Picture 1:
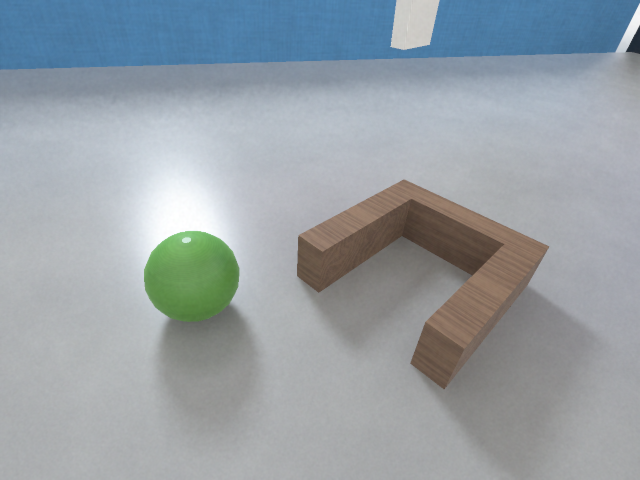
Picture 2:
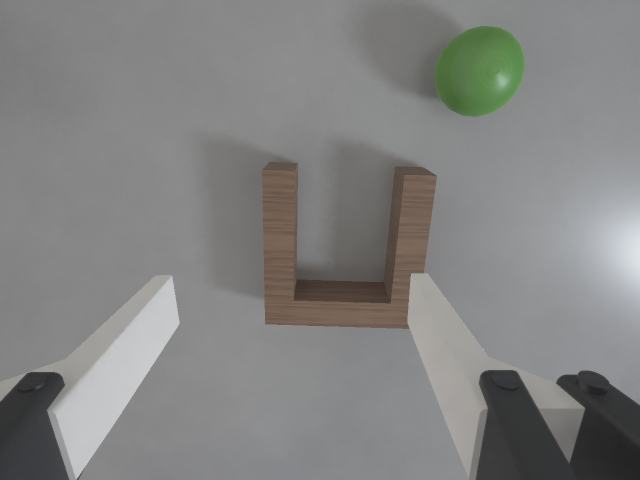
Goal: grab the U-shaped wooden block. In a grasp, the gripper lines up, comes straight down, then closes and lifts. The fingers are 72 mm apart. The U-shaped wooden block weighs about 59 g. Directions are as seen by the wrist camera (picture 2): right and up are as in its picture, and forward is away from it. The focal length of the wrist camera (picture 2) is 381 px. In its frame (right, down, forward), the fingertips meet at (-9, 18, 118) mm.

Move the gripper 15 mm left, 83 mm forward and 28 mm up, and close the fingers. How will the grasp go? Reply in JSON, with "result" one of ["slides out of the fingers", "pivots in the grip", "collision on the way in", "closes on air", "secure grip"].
{"result": "secure grip"}

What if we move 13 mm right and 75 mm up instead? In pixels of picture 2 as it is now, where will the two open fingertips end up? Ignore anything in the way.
(218, 59) and (451, 56)

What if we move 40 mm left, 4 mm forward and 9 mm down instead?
(56, 327) and (281, 326)
